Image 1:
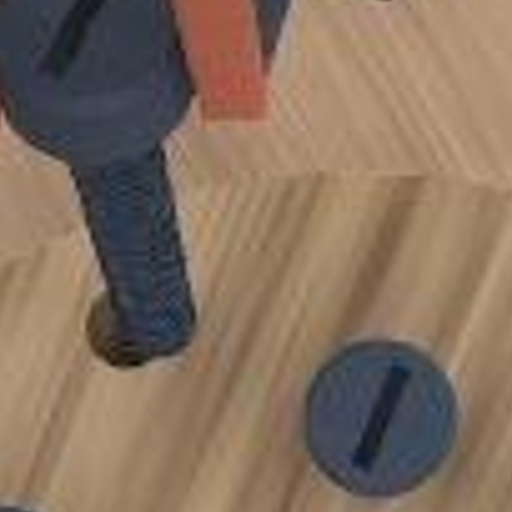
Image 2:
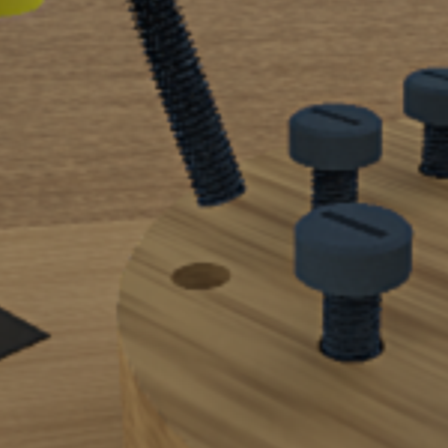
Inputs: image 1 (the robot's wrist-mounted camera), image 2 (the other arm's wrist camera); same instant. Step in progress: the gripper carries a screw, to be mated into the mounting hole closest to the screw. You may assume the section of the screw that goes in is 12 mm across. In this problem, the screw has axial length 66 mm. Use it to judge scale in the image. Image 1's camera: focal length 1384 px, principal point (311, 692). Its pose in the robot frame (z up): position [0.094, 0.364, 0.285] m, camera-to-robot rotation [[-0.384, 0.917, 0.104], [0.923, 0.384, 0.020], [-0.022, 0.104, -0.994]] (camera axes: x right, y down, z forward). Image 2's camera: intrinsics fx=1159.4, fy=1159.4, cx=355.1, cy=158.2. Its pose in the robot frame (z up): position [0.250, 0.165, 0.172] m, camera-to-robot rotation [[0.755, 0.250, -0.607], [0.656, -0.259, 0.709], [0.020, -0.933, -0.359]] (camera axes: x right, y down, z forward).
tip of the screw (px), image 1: (158, 326)
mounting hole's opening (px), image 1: (126, 327)
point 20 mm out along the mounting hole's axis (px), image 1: (105, 306)
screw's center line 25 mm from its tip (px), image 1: (135, 233)
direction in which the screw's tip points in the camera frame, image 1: [0.02, 0.24, 0.97]
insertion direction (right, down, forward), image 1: [0.02, -0.10, 0.99]
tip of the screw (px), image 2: (223, 198)
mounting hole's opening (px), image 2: (200, 276)
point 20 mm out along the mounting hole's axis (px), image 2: (198, 193)
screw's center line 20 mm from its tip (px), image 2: (192, 114)
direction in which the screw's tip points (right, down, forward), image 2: [0.31, 0.92, 0.23]
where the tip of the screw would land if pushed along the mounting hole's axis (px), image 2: (224, 264)
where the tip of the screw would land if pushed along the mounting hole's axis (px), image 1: (171, 342)

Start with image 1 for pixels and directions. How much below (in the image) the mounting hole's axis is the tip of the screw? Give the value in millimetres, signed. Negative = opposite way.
+2

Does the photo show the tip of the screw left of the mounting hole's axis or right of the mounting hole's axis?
right

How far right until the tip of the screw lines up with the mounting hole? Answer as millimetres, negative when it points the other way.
-7

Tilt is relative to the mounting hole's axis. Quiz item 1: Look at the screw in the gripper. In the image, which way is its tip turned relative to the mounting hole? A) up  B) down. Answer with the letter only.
B

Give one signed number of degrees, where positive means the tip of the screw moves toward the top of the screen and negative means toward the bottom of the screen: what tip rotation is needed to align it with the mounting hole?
20
